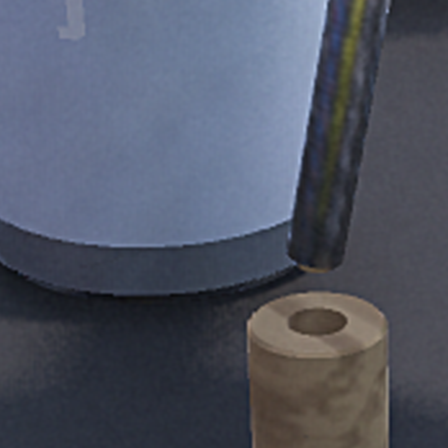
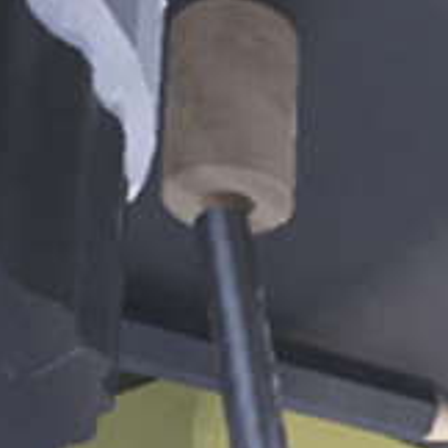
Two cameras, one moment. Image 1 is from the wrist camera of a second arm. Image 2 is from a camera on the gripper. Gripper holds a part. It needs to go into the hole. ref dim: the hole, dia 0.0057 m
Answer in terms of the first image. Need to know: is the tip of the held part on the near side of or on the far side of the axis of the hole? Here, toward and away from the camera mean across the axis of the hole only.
far side
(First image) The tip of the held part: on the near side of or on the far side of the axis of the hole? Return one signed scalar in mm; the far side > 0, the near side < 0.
4.7
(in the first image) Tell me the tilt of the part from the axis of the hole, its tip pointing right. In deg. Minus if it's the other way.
-11
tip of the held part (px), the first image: (313, 264)
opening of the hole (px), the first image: (317, 321)
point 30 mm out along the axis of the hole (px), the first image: (307, 9)
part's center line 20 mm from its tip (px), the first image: (348, 62)
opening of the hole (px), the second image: (227, 204)
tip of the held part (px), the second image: (219, 212)
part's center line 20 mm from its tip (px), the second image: (251, 402)
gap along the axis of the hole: 3.6 mm
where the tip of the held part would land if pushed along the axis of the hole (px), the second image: (221, 179)
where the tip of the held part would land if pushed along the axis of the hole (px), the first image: (314, 299)
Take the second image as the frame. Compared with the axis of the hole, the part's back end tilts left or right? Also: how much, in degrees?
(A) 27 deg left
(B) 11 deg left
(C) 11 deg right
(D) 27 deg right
C
